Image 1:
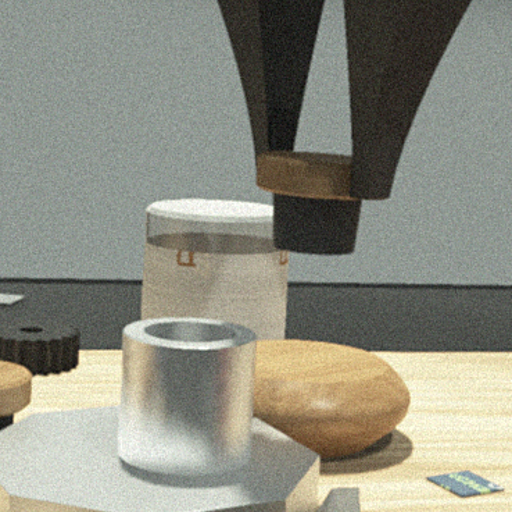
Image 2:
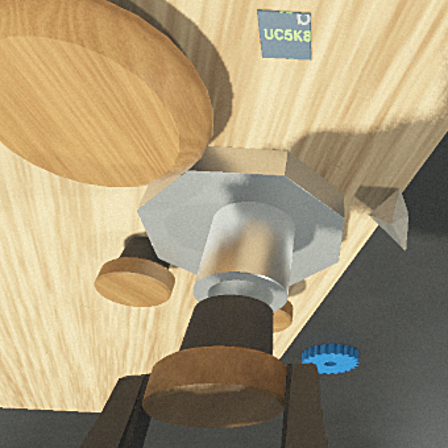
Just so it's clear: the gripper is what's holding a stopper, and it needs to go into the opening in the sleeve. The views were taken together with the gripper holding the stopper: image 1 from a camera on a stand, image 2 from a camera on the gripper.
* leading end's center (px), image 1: (313, 248)
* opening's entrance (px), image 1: (190, 331)
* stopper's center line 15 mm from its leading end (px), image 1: (317, 194)
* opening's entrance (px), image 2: (241, 296)
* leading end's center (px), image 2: (234, 313)
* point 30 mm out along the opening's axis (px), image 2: (225, 378)
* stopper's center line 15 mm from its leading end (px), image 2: (224, 366)
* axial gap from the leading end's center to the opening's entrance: 23.0 mm
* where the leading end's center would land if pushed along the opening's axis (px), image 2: (247, 247)
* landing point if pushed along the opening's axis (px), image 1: (308, 328)
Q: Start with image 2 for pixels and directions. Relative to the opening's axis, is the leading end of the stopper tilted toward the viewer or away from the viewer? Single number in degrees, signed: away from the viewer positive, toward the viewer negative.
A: 1
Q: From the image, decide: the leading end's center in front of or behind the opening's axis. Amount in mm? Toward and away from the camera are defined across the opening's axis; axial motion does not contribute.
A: 34.8 mm in front
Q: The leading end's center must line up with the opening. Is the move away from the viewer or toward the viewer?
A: away
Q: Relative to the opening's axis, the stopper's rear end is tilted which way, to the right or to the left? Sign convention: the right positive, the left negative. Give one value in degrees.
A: 1
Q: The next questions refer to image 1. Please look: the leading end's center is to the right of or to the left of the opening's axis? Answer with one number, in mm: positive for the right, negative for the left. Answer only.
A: 32.8
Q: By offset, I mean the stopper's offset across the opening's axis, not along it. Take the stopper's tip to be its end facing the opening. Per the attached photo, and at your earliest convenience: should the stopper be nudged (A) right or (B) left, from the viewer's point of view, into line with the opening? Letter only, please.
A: B
